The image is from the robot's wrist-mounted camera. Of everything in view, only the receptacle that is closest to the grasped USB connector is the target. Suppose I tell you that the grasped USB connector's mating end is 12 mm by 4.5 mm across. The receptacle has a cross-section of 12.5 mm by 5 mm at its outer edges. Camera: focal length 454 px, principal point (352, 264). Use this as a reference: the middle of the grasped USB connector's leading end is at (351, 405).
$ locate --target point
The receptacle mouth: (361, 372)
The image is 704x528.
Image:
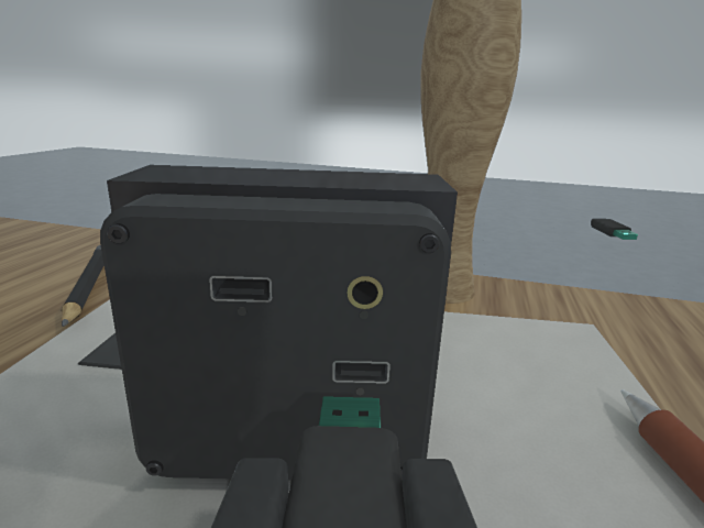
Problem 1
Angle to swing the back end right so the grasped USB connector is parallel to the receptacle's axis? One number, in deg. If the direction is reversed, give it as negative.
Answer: 2
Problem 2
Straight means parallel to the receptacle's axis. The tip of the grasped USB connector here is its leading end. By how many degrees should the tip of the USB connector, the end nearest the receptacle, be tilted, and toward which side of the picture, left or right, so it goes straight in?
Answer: 2° to the left
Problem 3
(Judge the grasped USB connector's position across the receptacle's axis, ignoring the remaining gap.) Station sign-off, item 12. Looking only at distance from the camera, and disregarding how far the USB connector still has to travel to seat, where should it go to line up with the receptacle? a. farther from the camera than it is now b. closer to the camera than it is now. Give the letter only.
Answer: b
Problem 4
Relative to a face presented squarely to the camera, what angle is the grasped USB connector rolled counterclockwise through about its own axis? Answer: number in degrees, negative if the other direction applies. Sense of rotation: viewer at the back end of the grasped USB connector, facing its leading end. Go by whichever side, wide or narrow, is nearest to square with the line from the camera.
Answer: 2
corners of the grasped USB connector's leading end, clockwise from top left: (323, 395), (379, 397), (378, 415), (323, 413)
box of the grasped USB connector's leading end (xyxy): [323, 395, 379, 415]
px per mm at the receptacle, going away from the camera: 3.6
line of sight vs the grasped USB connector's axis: 35 degrees
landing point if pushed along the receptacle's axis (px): (350, 375)
